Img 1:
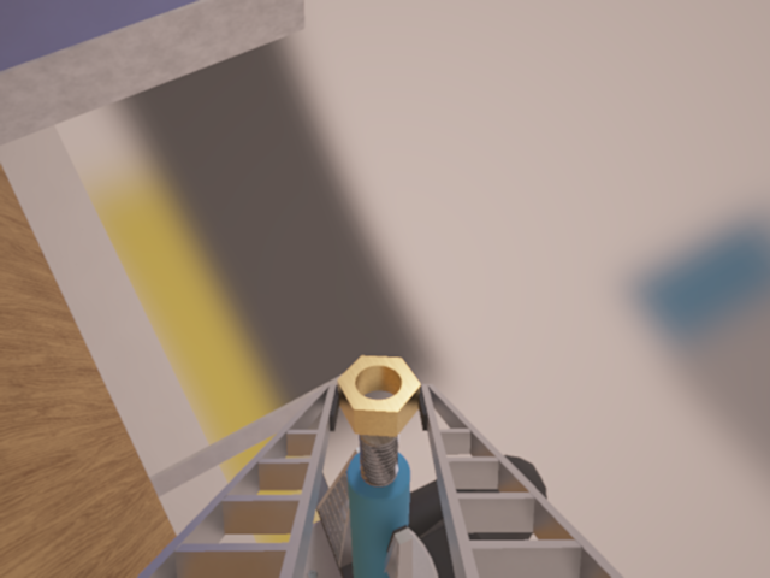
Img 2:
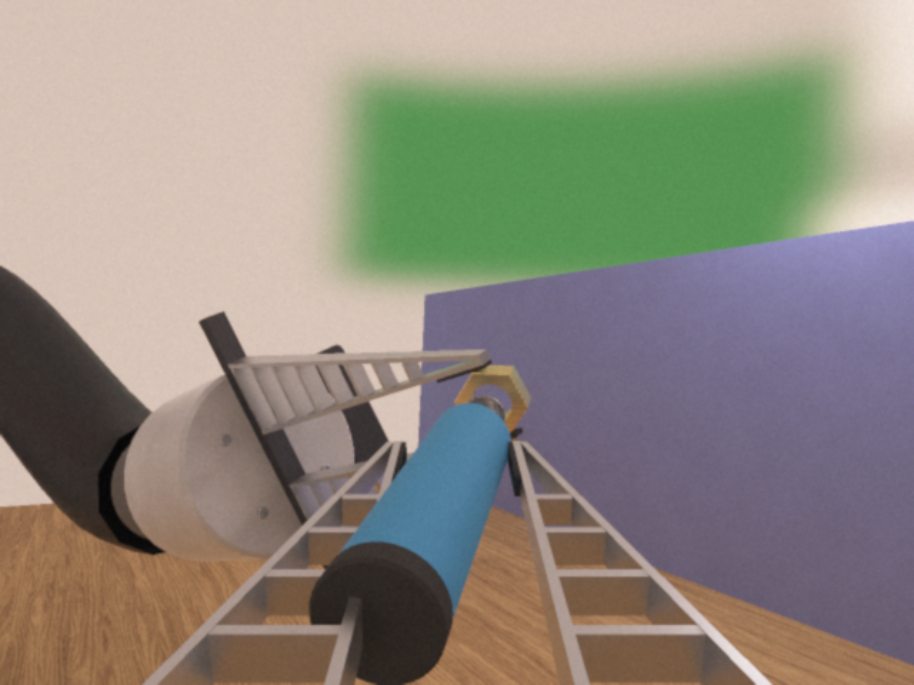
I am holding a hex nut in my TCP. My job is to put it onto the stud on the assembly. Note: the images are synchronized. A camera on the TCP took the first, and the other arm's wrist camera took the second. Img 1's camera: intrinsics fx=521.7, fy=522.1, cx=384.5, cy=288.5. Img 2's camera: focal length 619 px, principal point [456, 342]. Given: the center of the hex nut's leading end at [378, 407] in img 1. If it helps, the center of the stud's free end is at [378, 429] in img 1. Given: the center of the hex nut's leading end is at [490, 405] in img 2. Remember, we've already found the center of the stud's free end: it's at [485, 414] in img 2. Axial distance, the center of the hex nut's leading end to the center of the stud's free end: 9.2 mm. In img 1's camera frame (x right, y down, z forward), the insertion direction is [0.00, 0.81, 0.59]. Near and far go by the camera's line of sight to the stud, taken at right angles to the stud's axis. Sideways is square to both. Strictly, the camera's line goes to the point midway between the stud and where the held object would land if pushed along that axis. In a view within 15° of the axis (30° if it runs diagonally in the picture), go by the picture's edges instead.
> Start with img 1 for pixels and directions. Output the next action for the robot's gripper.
It's lined up and straight, so guide it straight on.
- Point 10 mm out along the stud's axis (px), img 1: [378, 405]
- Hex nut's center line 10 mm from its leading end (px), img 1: [378, 382]
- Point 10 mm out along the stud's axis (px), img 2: [490, 404]
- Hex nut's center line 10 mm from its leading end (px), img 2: [495, 395]
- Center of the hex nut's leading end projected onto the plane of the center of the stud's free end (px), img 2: [485, 414]
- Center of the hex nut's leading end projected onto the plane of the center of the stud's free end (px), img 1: [378, 429]
